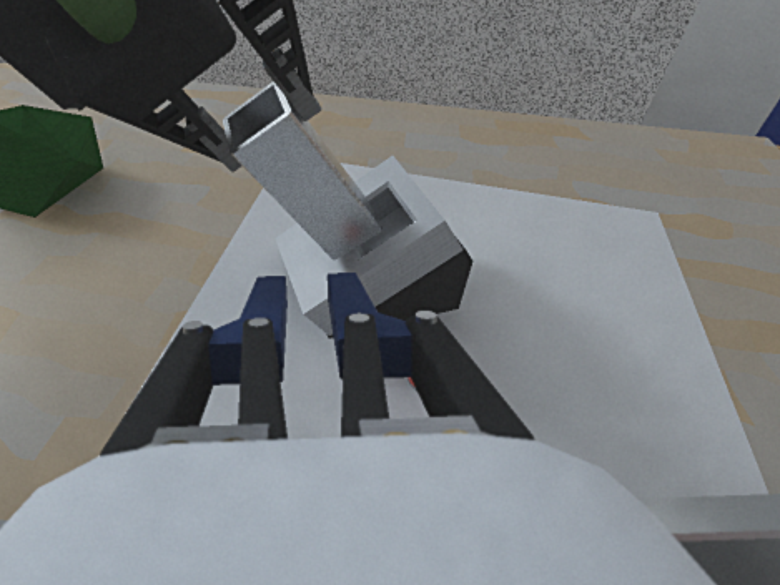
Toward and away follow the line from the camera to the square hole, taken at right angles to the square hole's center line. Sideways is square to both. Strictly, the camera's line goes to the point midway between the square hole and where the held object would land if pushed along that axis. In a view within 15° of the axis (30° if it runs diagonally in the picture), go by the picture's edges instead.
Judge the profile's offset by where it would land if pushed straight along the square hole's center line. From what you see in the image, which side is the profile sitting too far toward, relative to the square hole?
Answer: The left
